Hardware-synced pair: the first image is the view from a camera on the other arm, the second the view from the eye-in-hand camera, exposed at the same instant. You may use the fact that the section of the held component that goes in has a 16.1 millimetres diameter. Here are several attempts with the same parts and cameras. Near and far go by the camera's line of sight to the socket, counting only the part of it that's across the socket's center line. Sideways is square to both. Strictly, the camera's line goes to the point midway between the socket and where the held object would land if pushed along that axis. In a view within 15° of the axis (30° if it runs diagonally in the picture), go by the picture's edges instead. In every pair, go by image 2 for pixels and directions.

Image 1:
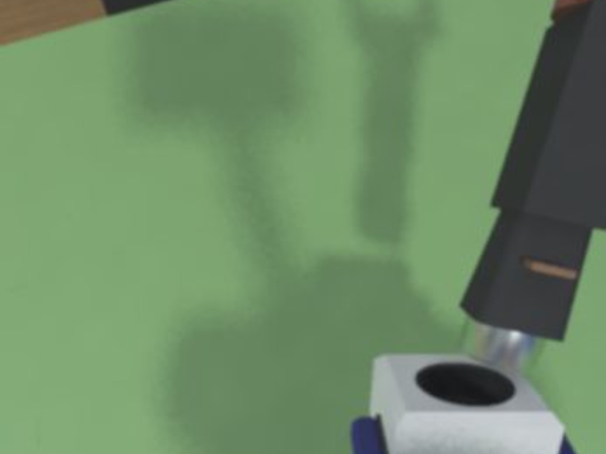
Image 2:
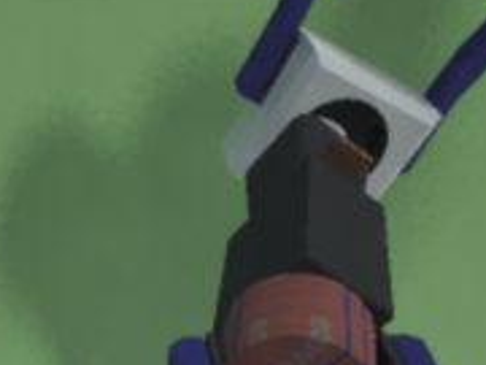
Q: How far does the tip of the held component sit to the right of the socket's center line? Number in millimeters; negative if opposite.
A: -5.7
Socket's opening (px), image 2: [338, 145]
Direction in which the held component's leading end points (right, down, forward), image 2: [0.24, -0.56, 0.79]
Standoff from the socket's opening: 4.0 mm

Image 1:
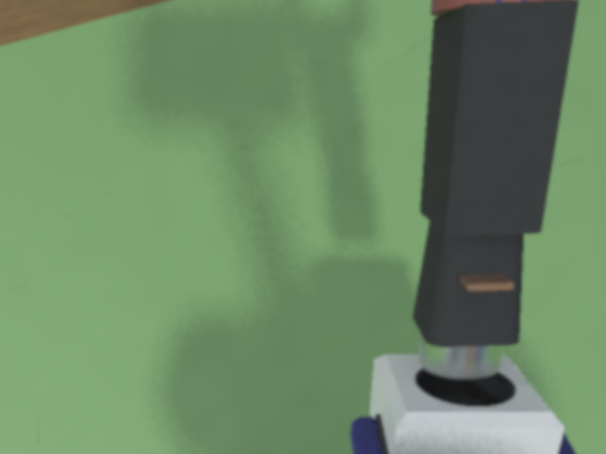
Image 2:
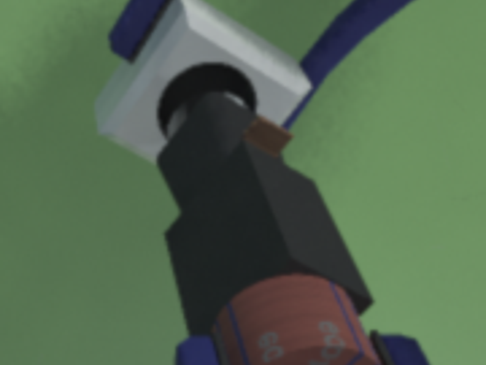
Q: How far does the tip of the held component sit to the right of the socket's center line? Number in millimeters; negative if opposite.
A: -0.8
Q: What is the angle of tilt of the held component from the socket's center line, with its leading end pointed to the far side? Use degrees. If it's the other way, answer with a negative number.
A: -2.4
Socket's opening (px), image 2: [206, 109]
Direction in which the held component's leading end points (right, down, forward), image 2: [-0.05, -0.64, 0.77]
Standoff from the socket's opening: 3.5 mm

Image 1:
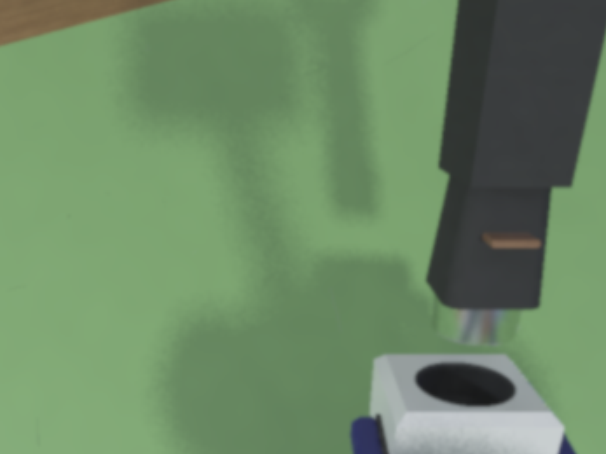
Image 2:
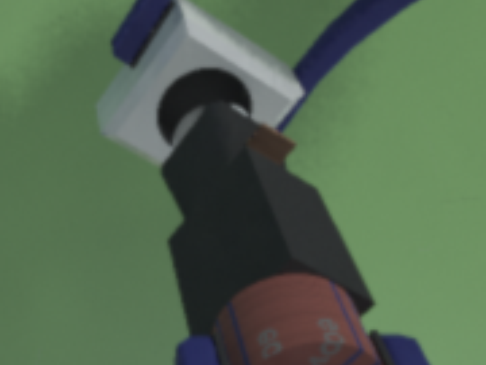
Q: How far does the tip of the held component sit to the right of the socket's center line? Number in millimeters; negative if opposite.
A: 0.0
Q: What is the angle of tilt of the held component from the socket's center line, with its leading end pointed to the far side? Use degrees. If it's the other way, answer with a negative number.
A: 0.0
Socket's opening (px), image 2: [204, 113]
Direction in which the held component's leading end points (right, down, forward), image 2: [-0.03, -0.61, 0.79]
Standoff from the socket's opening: 11.4 mm

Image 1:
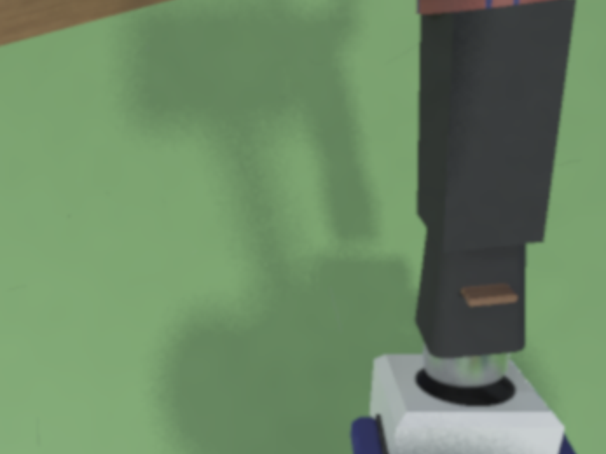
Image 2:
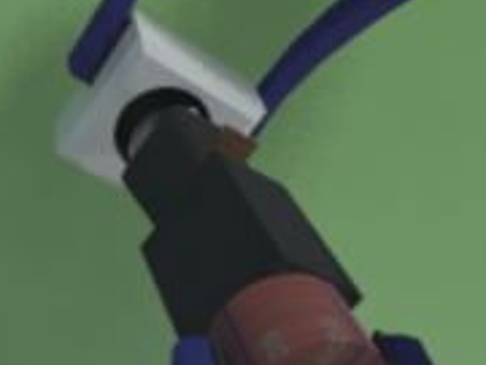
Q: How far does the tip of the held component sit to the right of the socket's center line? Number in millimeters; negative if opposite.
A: 0.8
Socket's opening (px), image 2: [162, 133]
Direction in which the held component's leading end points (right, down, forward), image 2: [-0.16, -0.60, 0.79]
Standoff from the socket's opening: 3.9 mm

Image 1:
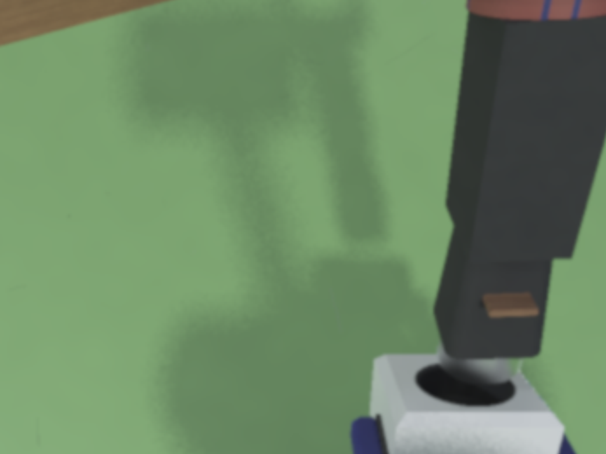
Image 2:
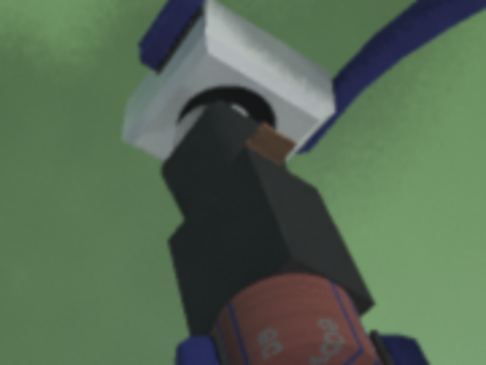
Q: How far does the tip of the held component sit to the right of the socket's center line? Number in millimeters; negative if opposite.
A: -2.4
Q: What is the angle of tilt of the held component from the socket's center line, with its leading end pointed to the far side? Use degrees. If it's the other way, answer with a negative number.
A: 8.2
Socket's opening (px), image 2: [226, 127]
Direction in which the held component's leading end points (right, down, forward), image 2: [-0.03, -0.61, 0.79]
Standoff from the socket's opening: 4.6 mm

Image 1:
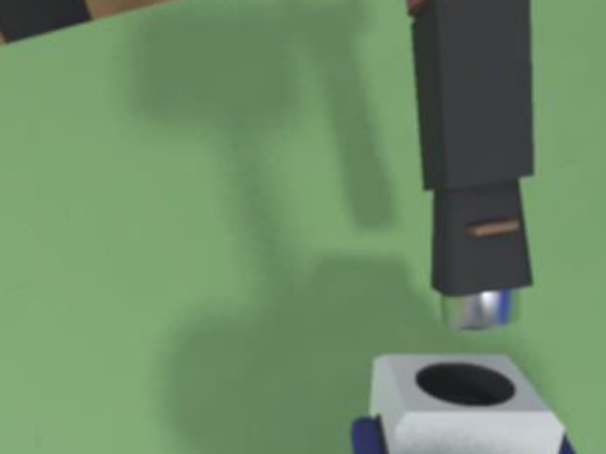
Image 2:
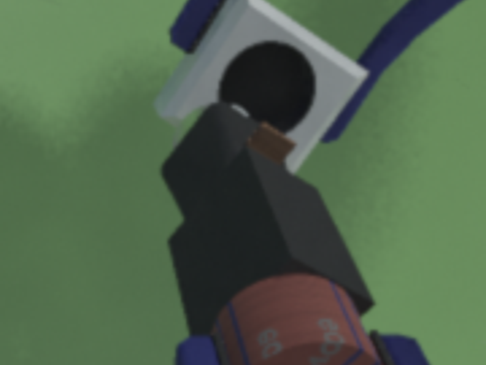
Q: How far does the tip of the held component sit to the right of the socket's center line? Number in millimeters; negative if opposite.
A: -11.5
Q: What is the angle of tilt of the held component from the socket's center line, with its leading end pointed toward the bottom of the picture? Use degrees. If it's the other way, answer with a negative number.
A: -13.9
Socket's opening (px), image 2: [266, 91]
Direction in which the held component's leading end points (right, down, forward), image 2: [-0.03, -0.61, 0.79]
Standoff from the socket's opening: 8.2 mm
